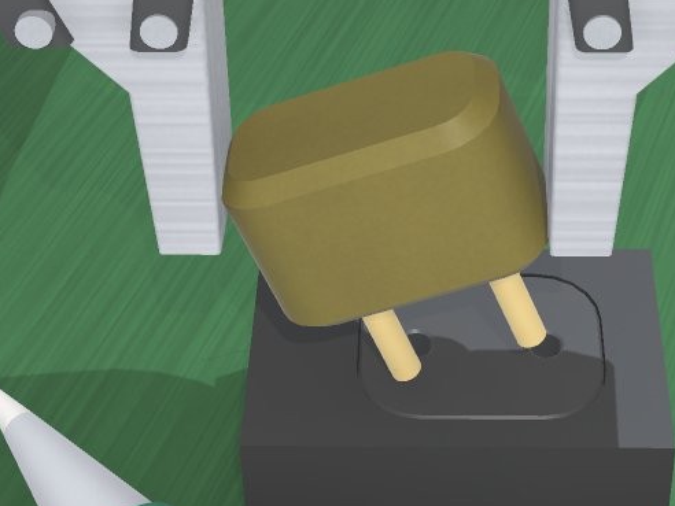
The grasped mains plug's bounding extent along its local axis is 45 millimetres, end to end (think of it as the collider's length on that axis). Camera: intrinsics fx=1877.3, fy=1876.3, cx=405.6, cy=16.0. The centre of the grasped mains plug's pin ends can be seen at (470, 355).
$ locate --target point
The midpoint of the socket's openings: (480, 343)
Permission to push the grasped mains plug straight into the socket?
No. Tilt the grasped mains plug's top 21° to the right and 4° toward the viewer, pivoting on its bottom. Shift the grasped mains plug 1 mm to the right and 6 mm away from the viewer. Then slide it straight in.

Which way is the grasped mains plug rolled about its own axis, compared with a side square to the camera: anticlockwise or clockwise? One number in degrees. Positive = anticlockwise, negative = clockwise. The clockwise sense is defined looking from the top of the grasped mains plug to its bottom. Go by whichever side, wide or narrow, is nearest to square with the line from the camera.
-18

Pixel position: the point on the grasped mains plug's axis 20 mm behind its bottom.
(419, 254)

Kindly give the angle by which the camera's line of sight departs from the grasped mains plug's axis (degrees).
51

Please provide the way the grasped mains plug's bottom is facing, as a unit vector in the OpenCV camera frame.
[0.37, 0.79, 0.49]

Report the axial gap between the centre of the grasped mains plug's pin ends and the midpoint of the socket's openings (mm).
4

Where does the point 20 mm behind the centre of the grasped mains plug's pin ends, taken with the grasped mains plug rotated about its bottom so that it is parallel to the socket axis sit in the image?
(471, 254)

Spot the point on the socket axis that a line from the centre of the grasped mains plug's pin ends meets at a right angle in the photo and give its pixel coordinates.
(481, 323)

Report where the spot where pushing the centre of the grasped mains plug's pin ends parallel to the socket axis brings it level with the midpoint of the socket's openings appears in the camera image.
(469, 375)
